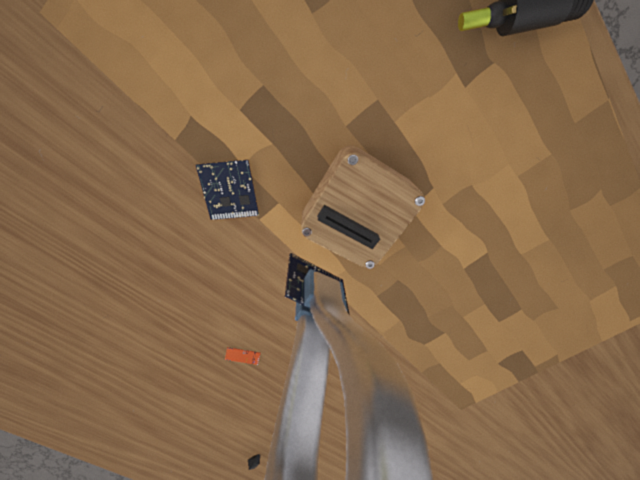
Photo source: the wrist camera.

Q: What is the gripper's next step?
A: Tilt the held object's tail end 2.4 deg farther from the camera, pivoting on its leading end. Move the held object 23.7 mm right and 6.3 mm closer to the camera. Then push it straight in.
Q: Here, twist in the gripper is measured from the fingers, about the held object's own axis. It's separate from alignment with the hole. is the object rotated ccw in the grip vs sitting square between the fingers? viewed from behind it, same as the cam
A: no
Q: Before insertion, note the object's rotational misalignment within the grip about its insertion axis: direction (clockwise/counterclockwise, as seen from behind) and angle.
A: Clockwise, 3.9°
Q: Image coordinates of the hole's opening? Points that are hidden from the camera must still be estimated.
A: [349, 229]
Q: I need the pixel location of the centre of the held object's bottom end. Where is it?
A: [316, 267]
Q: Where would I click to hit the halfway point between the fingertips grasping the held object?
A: [319, 287]
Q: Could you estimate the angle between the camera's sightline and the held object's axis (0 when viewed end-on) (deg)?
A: 30.5 deg
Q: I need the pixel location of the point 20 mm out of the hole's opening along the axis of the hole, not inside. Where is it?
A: [353, 244]
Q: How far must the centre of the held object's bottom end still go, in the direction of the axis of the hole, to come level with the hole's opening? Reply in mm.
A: 30.1 mm
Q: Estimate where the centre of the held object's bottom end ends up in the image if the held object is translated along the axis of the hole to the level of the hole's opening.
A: [315, 242]
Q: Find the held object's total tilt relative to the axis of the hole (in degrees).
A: 2.5 deg
